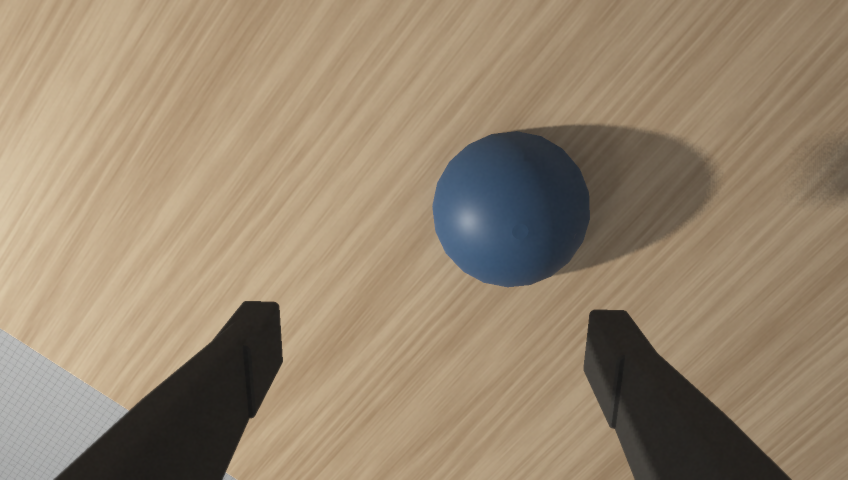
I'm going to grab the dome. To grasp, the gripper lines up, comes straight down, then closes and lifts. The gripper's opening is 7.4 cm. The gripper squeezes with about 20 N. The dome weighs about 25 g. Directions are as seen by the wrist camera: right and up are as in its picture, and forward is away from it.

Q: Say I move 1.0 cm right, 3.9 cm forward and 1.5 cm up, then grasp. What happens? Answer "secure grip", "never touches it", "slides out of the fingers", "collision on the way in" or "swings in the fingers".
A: never touches it

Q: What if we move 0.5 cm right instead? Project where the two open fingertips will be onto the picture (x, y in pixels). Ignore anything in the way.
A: (303, 333) and (607, 341)

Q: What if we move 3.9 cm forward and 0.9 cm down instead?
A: (312, 341) and (550, 347)

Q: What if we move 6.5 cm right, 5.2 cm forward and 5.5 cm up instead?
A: (513, 142) and (736, 147)

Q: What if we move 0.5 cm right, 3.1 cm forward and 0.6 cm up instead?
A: (324, 296) and (574, 302)

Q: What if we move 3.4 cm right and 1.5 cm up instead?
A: (418, 273) and (724, 280)

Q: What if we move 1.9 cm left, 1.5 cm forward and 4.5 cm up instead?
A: (223, 157) and (497, 162)

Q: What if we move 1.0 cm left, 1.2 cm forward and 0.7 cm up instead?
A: (255, 298) and (534, 305)

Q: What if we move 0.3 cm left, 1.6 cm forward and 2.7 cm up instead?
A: (286, 225) and (558, 231)
